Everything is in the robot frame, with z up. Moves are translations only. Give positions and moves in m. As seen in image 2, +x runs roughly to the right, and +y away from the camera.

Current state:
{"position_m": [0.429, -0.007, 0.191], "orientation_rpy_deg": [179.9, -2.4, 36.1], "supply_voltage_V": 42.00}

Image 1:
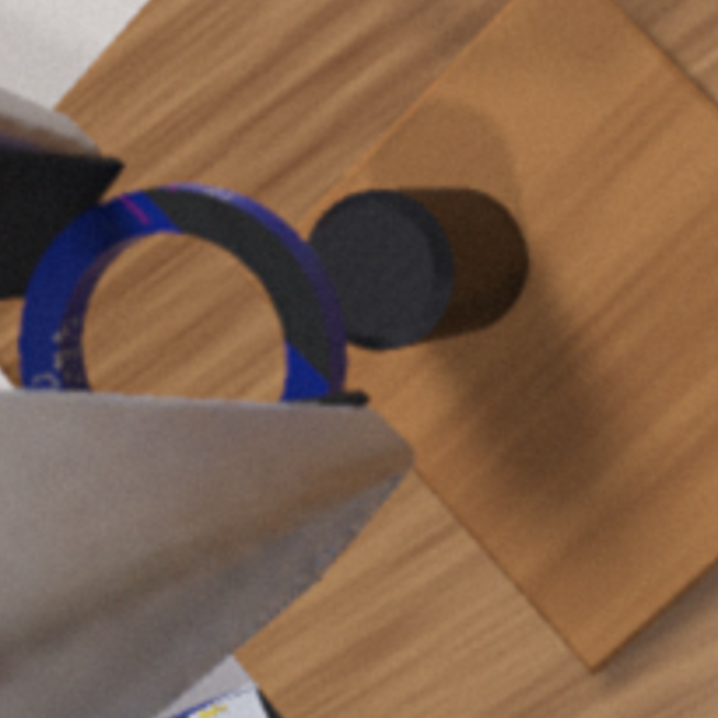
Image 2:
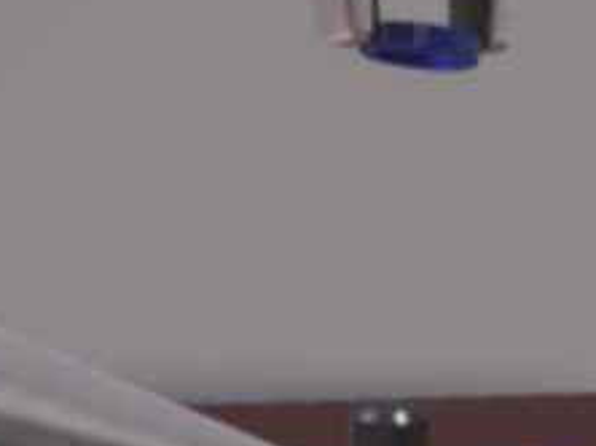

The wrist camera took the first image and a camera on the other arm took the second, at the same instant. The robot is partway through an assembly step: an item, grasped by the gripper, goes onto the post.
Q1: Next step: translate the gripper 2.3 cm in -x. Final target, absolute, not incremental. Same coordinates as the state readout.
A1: [0.406, -0.007, 0.191]
